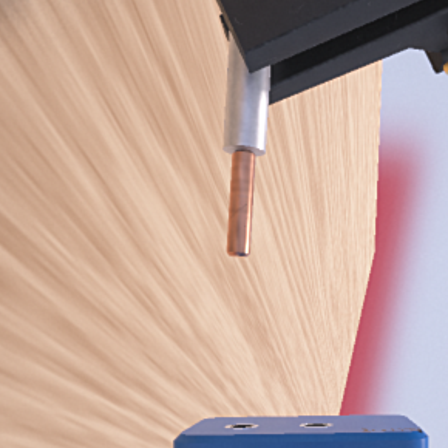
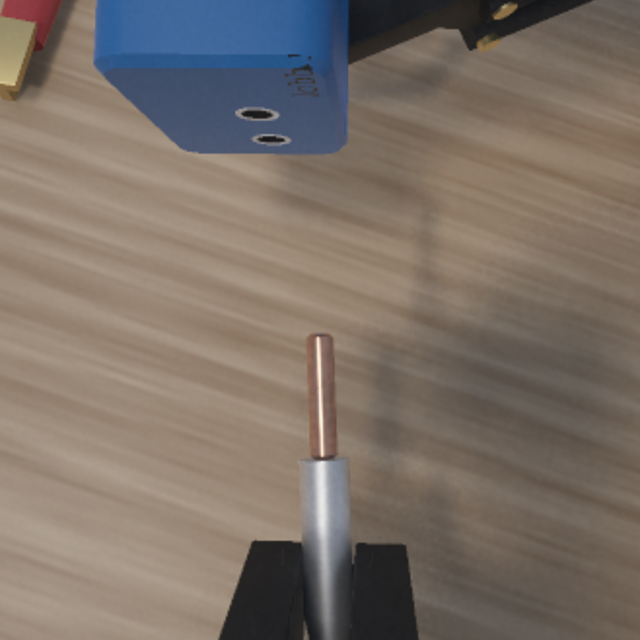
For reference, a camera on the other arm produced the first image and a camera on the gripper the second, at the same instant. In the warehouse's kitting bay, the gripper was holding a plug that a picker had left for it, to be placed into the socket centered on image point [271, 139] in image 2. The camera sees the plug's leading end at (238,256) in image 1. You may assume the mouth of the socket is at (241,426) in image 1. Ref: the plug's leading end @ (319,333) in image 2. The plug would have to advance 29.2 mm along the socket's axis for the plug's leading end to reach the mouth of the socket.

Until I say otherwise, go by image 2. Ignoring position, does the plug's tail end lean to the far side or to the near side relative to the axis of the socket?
Near side

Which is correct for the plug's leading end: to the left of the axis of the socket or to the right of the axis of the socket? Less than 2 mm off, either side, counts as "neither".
Right

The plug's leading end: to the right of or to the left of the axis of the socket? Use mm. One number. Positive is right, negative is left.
8

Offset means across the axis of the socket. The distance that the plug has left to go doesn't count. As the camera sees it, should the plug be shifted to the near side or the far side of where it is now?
the far side

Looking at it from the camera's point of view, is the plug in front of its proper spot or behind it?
front
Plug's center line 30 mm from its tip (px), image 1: (248,81)
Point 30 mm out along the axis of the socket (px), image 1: (241,259)
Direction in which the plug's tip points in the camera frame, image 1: [-0.05, 1.00, -0.03]
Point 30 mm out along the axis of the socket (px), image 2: (266,338)
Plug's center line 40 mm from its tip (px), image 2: (329,620)
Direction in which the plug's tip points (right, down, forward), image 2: [-0.04, -0.99, 0.15]
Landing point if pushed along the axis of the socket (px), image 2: (323,139)
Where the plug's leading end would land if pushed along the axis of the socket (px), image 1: (237,432)
